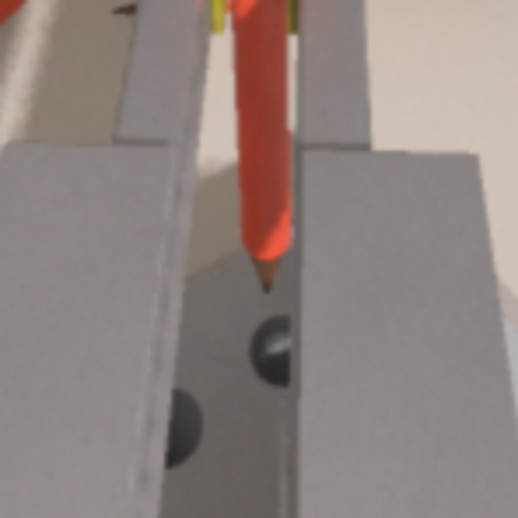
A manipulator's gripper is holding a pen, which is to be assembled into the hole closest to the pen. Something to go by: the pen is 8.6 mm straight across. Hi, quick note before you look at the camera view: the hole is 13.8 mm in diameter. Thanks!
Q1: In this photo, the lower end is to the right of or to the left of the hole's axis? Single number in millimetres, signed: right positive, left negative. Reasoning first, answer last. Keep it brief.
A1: Lower end at (267, 292), hole at (284, 350)
Gap along the axis ≈ 20.5 mm
Pushed straight in, it lands at (268, 355)
Its miss has a component of 15.9 px left
Scale that way ≈ 5.22 px/mm
Offset = 15.9 / 5.22 = 3.0 mm
Answer: -3.0
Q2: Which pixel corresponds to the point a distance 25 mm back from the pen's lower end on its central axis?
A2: (264, 205)
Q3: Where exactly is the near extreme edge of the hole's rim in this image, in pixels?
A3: (285, 387)
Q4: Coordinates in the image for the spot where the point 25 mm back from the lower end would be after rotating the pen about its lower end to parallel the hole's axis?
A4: (264, 205)
